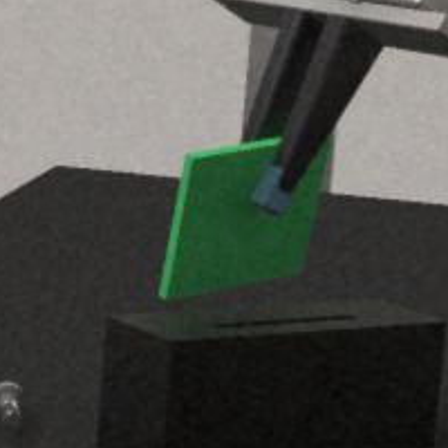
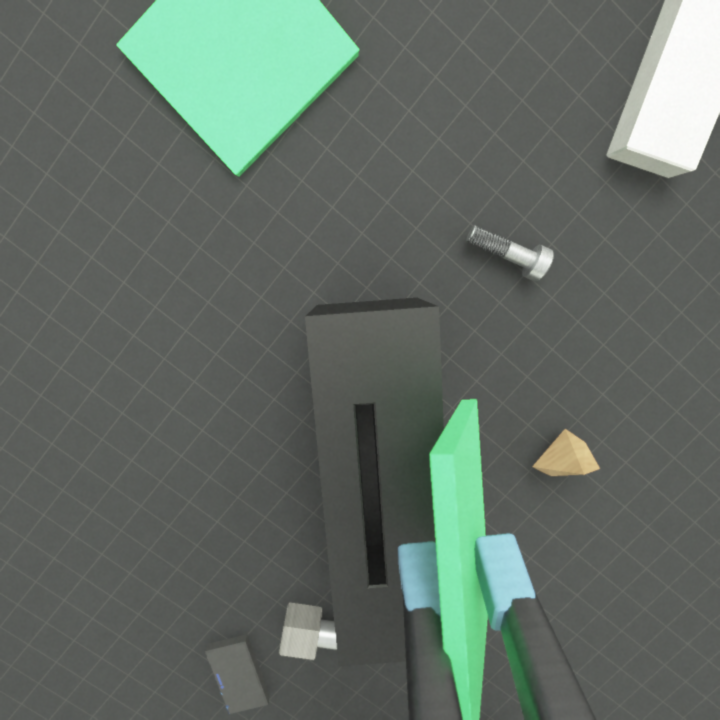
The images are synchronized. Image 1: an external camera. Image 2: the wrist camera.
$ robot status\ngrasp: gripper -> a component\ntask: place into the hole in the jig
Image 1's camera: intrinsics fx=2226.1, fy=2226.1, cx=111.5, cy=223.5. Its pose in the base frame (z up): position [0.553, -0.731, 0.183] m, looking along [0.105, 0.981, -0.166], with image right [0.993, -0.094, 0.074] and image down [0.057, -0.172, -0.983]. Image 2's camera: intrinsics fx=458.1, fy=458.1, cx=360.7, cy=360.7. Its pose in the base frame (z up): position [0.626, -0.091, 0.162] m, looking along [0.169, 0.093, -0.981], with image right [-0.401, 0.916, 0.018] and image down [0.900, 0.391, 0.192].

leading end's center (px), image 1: (231, 284)
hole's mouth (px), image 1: (285, 321)
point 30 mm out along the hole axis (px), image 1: (294, 226)
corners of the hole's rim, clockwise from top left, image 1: (208, 324), (349, 314), (359, 318), (218, 327)
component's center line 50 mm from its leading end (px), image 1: (259, 146)
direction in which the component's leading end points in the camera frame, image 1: [-0.15, 0.86, 0.48]
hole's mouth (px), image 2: (371, 499)
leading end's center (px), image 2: (475, 498)
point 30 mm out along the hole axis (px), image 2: (376, 566)
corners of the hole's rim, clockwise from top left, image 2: (355, 405), (373, 404), (386, 585), (369, 586)
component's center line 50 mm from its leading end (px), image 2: (453, 612)
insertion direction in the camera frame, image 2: [-0.02, -0.19, 0.98]
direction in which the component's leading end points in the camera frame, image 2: [0.31, -0.09, 0.95]
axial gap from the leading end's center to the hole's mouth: 6 mm
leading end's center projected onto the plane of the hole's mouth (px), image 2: (470, 488)
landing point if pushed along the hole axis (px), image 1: (230, 302)
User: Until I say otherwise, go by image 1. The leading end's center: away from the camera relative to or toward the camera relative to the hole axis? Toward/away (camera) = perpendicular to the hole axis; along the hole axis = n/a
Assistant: away
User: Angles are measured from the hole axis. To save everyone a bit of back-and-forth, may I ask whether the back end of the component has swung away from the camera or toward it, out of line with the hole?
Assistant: Toward
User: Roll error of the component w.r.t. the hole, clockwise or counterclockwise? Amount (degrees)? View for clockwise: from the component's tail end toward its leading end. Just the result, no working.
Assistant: counterclockwise, 2°
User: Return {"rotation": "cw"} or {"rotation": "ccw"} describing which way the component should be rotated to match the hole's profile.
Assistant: {"rotation": "cw"}
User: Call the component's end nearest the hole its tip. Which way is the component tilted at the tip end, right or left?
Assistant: Left
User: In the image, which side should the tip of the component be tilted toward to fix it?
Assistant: Right
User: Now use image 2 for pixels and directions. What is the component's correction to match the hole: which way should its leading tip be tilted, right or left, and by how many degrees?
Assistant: Left, 17 degrees
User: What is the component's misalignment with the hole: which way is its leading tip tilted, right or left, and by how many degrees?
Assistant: Right, 17 degrees
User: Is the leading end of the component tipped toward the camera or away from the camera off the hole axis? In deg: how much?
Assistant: away, 11°
